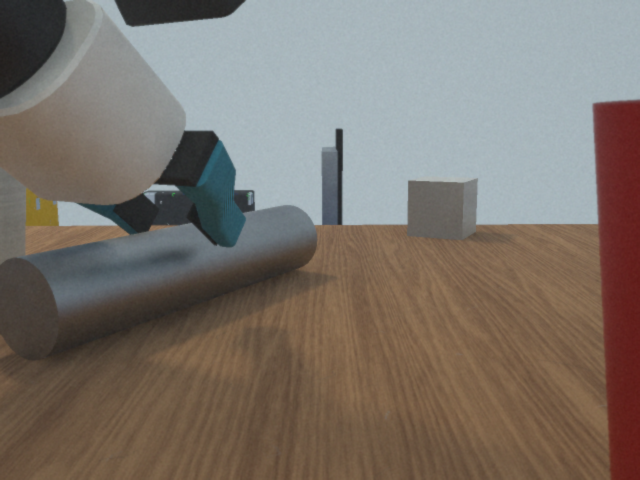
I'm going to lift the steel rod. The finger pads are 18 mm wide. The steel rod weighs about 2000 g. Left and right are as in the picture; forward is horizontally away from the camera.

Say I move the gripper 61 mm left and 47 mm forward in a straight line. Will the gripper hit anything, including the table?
Yes.
